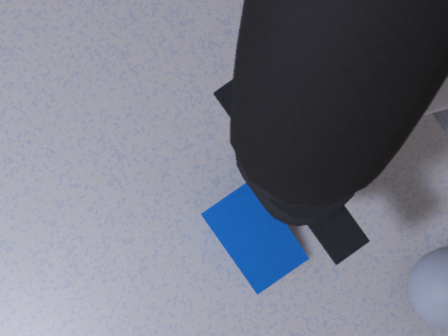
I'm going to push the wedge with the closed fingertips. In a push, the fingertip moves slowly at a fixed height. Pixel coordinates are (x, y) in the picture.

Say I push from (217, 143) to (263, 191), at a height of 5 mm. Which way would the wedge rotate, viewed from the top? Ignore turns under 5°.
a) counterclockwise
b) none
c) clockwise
c
